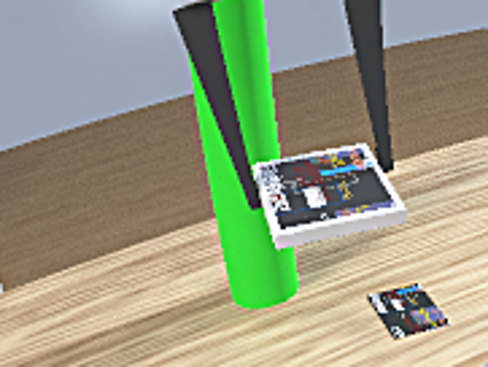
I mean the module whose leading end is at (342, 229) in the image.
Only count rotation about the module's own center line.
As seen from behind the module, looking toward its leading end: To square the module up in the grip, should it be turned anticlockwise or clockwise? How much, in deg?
5° clockwise
